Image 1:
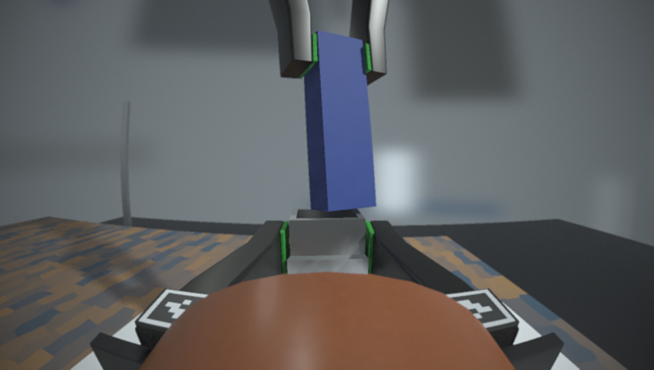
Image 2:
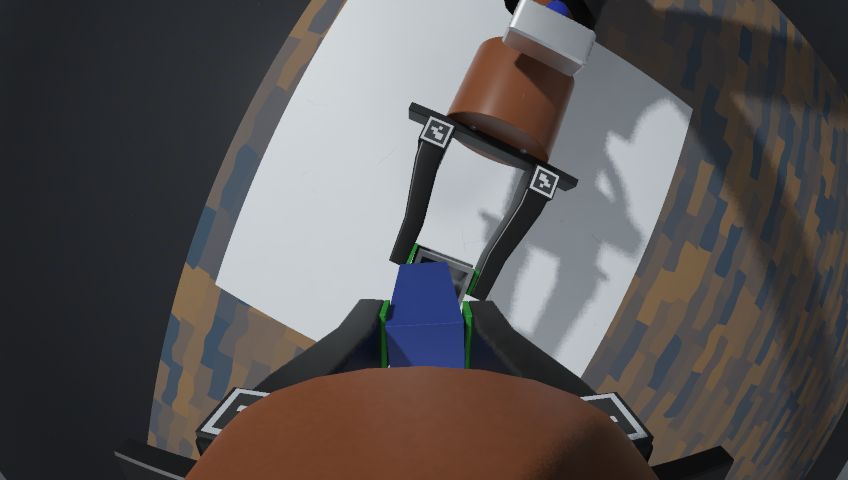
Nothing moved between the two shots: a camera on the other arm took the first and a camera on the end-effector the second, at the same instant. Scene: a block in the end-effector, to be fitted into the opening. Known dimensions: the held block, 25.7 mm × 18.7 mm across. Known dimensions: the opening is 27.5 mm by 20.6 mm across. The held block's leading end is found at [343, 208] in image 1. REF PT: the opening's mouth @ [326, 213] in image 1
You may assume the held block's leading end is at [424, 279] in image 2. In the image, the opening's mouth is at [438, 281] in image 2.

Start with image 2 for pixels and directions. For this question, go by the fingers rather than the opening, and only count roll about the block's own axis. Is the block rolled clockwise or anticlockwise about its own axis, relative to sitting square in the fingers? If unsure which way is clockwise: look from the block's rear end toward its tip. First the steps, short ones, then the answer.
Across its tip, its midline runs from [401, 280] to [447, 277]
Square in the fingers, that would run from [401, 278] to [447, 279]
So it's rolled about 4° anticlockwise
Answer: anticlockwise
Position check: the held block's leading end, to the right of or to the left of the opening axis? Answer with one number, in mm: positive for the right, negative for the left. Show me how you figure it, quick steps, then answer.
Tip at [424, 279], opening at [438, 281]
Gap along the axis ≈ 2.0 mm
Pushed straight in, it lands at [424, 278]
Its miss has a component of 14.6 px to the left
Scale that way ≈ 1.79 px/mm
Offset = 14.6 / 1.79 = 8.2 mm
Answer: -8.2
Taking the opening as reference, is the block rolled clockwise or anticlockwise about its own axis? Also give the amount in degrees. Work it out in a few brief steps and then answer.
Across its tip, its midline runs from [401, 280] to [447, 277]
Matched to the opening, that would run from [402, 271] to [445, 286]
So it's rolled about 24° anticlockwise
Answer: 24° anticlockwise
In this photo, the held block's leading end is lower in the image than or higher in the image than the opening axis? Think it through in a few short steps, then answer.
Tip at [424, 279], opening at [438, 281]
Gap along the axis ≈ 2.0 mm
Pushed straight in, it lands at [424, 278]
Its miss has a component of 3.2 px toward the top of the picture
Scale that way ≈ 1.77 px/mm
Offset = 3.2 / 1.77 = 1.8 mm
Answer: higher
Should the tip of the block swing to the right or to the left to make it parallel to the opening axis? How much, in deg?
0°
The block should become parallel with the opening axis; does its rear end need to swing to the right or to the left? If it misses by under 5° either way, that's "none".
none
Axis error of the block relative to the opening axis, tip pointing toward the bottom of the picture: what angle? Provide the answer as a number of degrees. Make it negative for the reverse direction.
-8
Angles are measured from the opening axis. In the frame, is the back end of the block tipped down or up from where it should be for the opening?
down
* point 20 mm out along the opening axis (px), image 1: [325, 171]
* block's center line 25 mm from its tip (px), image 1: [340, 156]
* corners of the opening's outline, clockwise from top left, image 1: [297, 209], [351, 208], [358, 217], [295, 218]
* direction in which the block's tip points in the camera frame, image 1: [0.06, 1.00, -0.01]
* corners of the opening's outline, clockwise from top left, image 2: [422, 256], [468, 273], [455, 306], [409, 290]
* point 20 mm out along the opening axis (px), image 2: [440, 287]
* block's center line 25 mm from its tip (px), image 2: [424, 293]
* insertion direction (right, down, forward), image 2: [-0.01, -0.03, 1.00]
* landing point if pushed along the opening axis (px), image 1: [343, 212]
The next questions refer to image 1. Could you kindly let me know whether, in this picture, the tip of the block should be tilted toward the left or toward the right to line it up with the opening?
The tip should be tilted toward the left.
